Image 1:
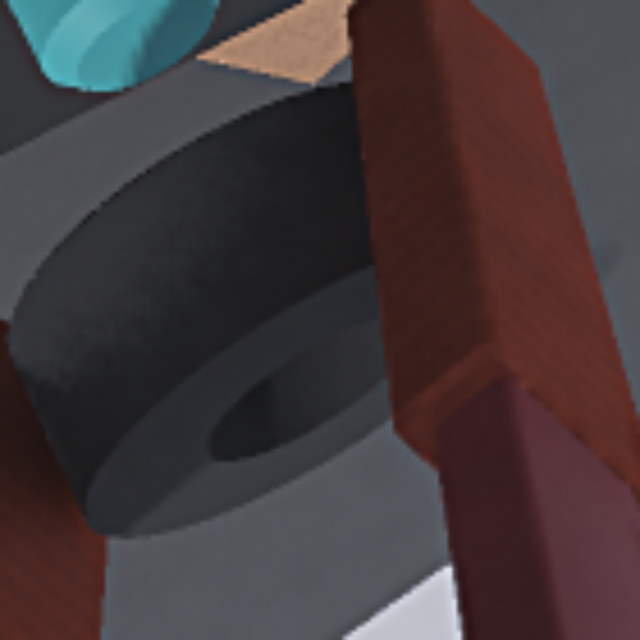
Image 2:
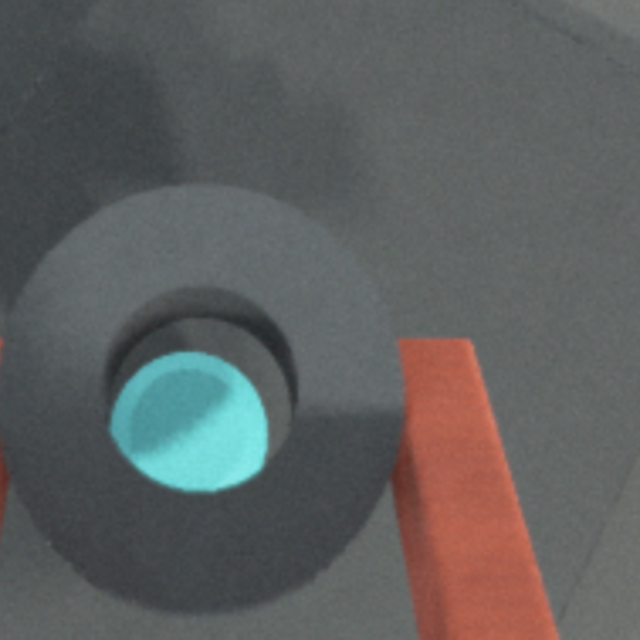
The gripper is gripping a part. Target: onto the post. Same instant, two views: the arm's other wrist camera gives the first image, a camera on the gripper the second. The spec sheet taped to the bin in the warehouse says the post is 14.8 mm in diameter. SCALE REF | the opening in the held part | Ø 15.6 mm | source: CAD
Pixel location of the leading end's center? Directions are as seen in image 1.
(226, 230)

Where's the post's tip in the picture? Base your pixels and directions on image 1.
(146, 42)

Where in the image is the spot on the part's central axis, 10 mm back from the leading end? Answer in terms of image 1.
(298, 363)

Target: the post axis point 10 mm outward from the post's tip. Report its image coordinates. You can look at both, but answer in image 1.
(210, 159)

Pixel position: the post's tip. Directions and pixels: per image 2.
(188, 429)

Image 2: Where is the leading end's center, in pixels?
(199, 410)

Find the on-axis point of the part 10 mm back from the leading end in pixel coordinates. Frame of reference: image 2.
(199, 389)

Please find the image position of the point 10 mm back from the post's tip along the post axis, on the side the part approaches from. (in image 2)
(187, 411)

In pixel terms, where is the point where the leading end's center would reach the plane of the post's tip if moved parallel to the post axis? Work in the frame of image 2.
(199, 438)

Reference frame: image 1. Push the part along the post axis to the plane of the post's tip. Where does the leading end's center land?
(129, 50)

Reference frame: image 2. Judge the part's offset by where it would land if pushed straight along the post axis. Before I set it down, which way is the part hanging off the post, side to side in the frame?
Right

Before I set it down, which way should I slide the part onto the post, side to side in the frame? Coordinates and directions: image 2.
Left

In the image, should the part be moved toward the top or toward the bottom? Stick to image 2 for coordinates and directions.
Top

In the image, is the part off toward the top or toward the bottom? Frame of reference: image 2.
Bottom

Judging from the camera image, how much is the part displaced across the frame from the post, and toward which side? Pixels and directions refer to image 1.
1.3 mm toward the left
